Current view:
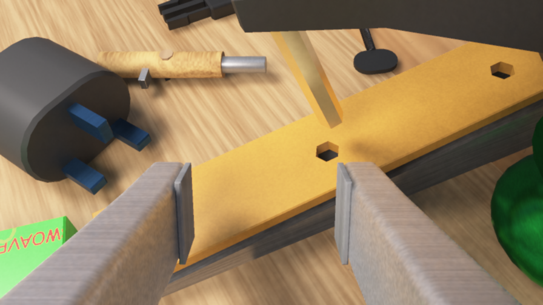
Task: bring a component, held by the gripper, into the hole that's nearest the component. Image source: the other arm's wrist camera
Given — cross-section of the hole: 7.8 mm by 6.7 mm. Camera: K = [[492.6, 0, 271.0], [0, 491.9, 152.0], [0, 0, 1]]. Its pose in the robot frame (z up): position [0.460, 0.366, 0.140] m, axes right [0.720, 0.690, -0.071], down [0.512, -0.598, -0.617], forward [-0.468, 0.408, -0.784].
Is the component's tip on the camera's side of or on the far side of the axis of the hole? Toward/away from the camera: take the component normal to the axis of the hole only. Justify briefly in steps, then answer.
Tip at (332, 119), hole at (327, 151)
Gap along the axis ≈ 11.9 mm
Pushed straight in, it lands at (335, 143)
Its miss has a component of 6.5 px away from the camera
Scale that way ≈ 2.67 px/mm
Offset = 6.5 / 2.67 = 2.4 mm
Final answer: far side
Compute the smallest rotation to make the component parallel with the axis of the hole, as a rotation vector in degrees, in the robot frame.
[-10, 6, 0]
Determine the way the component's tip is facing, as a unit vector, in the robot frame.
[0.15, 0.28, -0.95]
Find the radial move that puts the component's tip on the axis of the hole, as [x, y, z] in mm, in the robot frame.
[-0.2, -3.7, -0.4]
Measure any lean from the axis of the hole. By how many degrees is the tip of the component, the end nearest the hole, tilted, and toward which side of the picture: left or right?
11° to the right
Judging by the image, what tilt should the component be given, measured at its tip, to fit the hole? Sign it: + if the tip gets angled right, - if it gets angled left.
-11°
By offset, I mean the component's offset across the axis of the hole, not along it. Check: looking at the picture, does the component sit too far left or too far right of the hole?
Too far right
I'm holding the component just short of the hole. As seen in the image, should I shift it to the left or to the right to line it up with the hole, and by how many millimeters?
To the left, 2.9 mm
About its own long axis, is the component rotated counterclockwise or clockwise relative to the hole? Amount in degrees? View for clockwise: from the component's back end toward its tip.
2° clockwise
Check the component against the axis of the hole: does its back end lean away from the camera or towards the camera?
towards
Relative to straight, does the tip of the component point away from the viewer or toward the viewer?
away
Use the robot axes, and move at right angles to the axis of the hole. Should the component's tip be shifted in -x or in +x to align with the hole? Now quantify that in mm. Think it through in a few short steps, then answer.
Move right ≈ -2.9 mm, along [0.69, 0.72, 0.12]
Move away from the camera ≈ -2.5 mm, along [-0.72, 0.69, 0.04]
x: -2.9 × 0.69 + -2.5 × -0.72 = -0.2 mm
Final answer: 0.2 mm -x
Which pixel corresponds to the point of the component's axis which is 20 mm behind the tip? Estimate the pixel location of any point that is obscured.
(310, 76)
